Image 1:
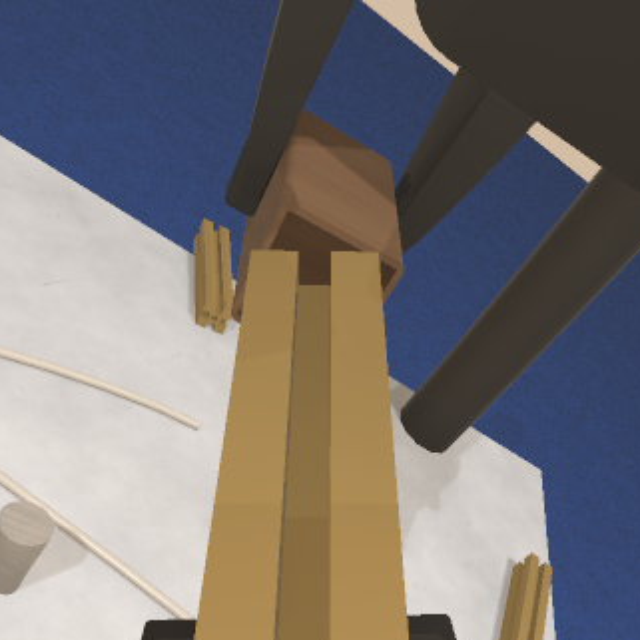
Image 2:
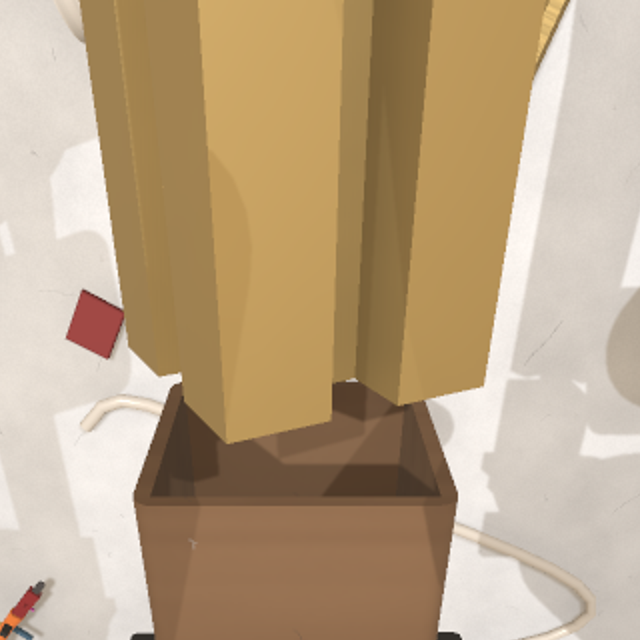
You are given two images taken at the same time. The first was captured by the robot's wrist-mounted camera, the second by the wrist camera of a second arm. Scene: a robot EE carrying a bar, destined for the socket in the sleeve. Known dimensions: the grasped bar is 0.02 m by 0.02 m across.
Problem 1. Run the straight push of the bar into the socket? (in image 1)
No. Roll the bar 28 degrees clockwise, as seen from its back end. Then guide it straight in.
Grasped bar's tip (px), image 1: [314, 310]
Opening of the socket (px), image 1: [315, 293]
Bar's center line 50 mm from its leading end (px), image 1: [307, 525]
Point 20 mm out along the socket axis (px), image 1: [312, 360]
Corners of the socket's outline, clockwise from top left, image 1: [288, 209], [397, 269], [337, 363], [237, 315]
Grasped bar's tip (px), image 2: [295, 365]
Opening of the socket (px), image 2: [295, 433]
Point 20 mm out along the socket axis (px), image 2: [294, 143]
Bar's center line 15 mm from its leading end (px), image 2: [295, 132]
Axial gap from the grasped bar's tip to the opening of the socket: 6 mm
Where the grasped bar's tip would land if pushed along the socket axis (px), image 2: [295, 434]
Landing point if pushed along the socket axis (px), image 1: [315, 293]
